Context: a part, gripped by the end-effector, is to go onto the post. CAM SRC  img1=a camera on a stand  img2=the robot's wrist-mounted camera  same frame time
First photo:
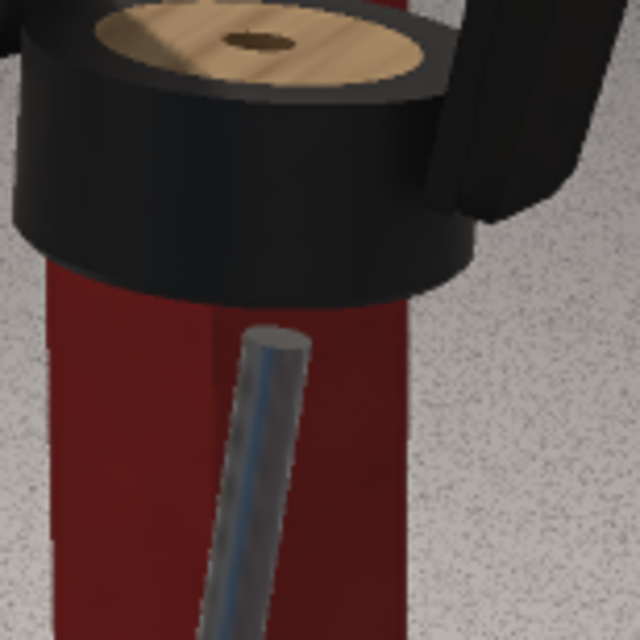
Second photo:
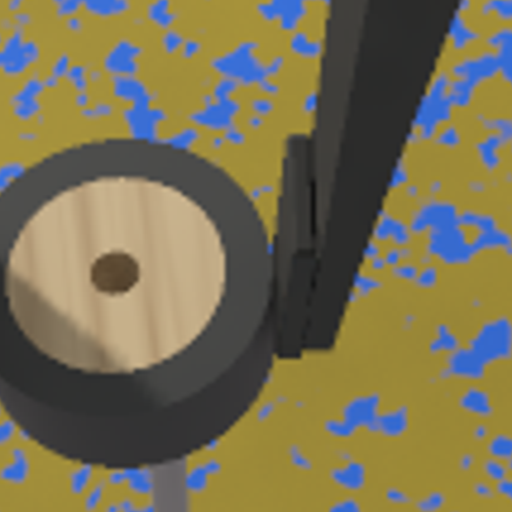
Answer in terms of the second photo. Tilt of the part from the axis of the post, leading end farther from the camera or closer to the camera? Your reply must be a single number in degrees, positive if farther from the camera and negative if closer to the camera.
1

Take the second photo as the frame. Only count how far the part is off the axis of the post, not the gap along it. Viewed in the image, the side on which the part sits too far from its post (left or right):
Left

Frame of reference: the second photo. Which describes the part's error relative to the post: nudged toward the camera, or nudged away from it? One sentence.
It's nudged toward the camera.

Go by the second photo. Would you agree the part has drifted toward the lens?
Yes

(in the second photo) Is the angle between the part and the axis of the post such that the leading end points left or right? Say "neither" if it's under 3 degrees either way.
Right

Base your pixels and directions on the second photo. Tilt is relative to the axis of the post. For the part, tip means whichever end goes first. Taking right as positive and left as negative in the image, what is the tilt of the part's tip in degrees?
4°
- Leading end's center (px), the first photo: [242, 242]
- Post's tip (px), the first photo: [277, 337]
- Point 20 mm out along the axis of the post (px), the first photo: [326, 31]
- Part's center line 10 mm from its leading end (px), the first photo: [255, 87]
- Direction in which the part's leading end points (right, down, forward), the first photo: [-0.08, 0.93, 0.36]
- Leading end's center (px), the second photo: [130, 335]
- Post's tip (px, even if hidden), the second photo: [158, 344]
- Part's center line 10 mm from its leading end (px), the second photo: [118, 287]
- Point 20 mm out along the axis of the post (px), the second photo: [150, 244]
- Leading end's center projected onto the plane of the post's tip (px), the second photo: [133, 364]
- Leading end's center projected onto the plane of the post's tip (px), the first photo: [228, 334]

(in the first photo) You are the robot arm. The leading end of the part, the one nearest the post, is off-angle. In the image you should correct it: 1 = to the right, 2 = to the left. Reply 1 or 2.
2

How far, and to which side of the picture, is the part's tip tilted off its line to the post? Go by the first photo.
4° to the right

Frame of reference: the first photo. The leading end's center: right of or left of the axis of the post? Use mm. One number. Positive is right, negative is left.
-3.1

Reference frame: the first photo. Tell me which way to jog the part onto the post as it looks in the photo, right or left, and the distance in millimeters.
Right, 3.1 millimeters
